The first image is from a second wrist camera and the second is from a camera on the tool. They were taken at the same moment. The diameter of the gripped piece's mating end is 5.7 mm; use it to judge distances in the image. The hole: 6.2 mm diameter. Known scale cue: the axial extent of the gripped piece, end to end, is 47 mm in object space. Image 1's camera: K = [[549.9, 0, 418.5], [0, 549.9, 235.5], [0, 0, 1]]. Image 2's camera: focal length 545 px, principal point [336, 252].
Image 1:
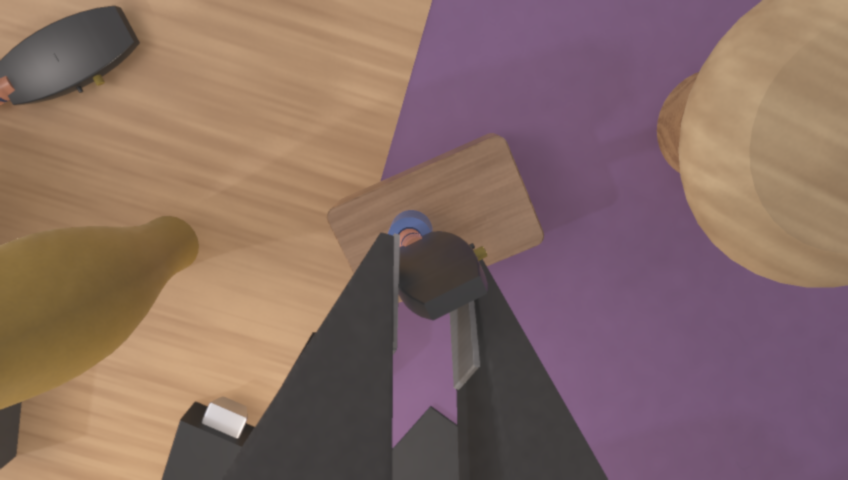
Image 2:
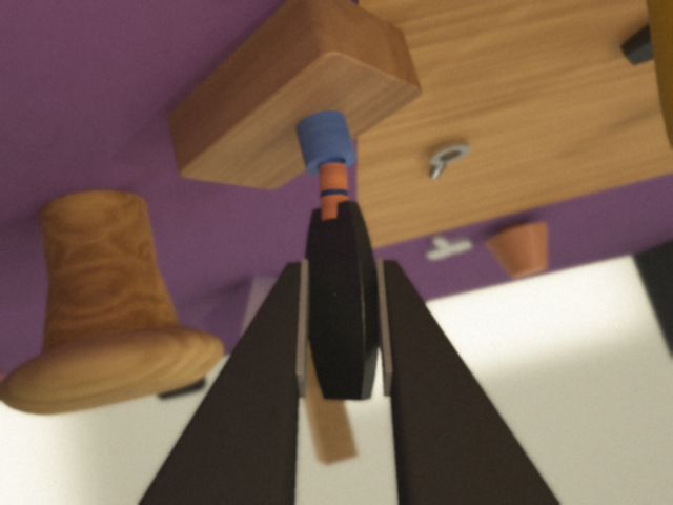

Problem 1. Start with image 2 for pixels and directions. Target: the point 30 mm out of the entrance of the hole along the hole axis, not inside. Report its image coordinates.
[368, 303]
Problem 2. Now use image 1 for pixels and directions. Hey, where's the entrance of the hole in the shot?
[409, 239]
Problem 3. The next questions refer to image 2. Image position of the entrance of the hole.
[331, 164]
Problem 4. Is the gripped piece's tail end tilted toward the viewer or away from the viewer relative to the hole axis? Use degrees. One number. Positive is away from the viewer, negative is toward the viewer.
5.2
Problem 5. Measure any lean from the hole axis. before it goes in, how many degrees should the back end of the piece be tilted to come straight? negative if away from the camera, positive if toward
+5.2°
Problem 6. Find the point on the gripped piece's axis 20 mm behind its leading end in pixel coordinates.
[338, 262]
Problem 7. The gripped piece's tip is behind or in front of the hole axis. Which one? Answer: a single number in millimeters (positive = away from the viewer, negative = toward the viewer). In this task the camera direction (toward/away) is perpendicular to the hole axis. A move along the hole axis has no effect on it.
0
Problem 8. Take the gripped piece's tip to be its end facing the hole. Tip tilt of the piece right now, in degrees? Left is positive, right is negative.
-11.1°
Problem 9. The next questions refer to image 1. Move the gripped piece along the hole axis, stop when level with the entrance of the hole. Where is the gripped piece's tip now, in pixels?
[409, 239]
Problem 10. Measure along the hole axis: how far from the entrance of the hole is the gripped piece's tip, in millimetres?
1 mm
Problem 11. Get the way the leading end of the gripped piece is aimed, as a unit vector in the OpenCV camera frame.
[-0.17, -0.19, 0.97]
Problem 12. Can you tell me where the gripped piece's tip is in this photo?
[409, 240]
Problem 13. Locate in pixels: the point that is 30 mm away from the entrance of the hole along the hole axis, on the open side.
[401, 277]
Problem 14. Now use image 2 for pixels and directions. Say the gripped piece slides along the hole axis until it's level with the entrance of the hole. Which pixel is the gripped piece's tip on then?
[331, 164]
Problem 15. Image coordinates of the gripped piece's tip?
[332, 166]
